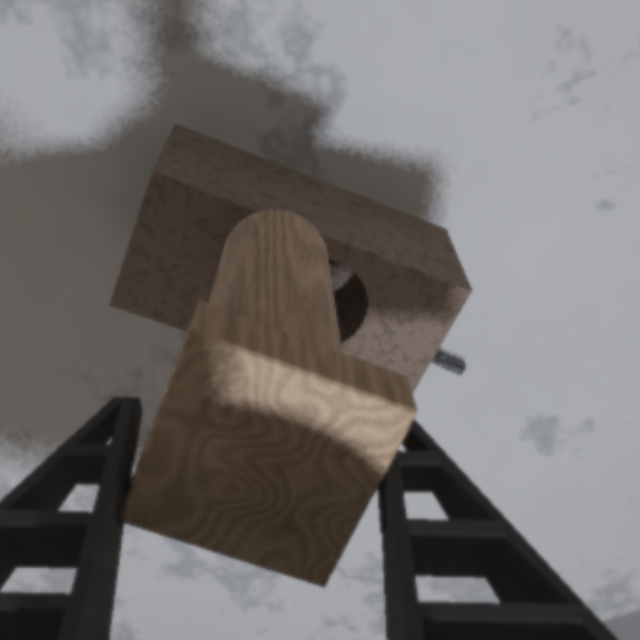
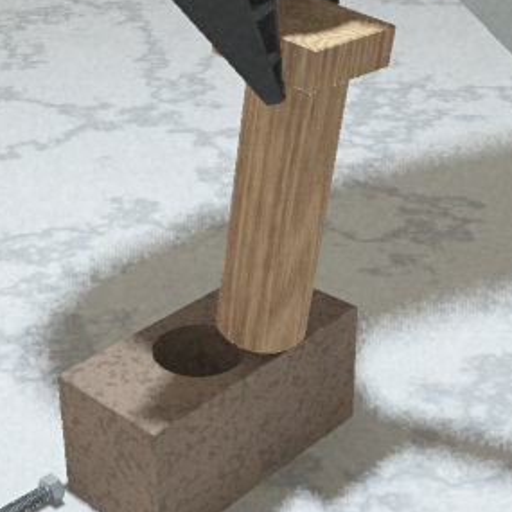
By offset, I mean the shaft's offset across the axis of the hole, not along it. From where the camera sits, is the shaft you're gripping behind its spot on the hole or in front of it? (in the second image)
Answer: Behind
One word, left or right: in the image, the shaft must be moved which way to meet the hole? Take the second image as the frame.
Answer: left
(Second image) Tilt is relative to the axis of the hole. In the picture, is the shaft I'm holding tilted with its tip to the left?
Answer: Yes
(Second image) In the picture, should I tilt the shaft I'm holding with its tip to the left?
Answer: No
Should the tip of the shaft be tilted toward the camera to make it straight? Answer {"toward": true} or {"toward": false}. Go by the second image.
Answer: {"toward": true}
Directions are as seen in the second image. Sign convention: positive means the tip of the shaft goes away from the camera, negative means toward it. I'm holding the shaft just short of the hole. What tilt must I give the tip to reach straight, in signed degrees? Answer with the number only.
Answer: -3
